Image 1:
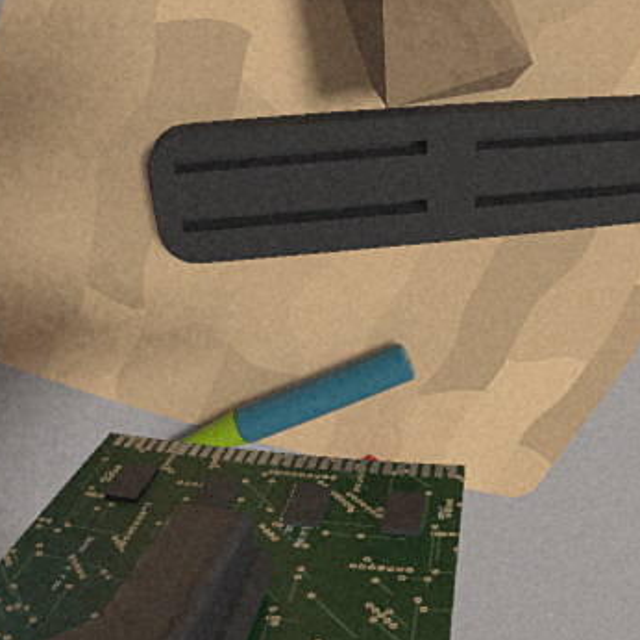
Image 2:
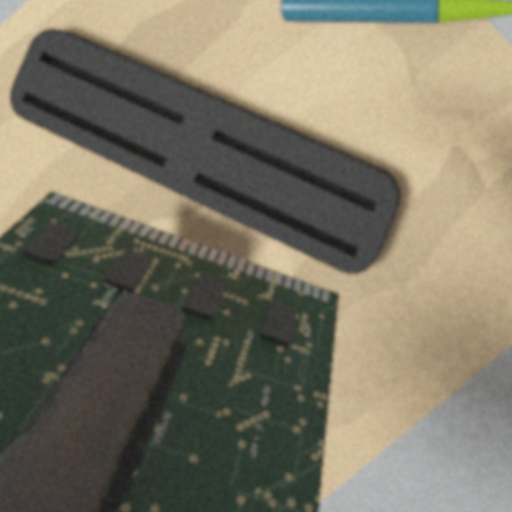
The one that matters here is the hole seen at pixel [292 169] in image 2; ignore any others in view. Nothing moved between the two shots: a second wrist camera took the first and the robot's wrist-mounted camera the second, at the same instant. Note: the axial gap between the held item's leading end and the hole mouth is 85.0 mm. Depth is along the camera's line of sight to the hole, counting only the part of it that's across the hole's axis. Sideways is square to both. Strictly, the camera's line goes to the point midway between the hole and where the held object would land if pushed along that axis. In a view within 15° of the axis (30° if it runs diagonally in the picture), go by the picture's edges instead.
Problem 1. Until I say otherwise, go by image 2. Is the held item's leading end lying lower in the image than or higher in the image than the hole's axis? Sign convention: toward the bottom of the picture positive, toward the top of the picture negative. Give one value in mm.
8

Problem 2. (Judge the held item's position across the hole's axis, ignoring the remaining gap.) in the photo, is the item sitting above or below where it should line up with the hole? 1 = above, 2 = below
2

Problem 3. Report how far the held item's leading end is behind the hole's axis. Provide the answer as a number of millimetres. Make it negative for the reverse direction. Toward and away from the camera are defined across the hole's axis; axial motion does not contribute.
-3

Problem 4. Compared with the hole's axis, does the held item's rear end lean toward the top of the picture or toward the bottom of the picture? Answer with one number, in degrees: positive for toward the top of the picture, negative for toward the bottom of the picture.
-21

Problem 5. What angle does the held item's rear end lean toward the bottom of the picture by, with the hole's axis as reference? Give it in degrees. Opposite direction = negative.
21
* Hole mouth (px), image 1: (304, 215)
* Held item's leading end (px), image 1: (277, 455)
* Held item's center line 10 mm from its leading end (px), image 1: (261, 489)
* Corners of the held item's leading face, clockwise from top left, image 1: (116, 432), (459, 464), (459, 472), (117, 440)
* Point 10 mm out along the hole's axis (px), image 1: (305, 235)
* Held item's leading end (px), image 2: (197, 245)
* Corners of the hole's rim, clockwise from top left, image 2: (215, 128), (377, 202), (373, 212), (211, 139)
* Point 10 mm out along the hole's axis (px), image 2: (283, 173)
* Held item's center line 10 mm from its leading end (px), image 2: (181, 276)
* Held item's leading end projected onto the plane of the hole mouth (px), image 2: (308, 186)
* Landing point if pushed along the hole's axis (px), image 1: (273, 208)
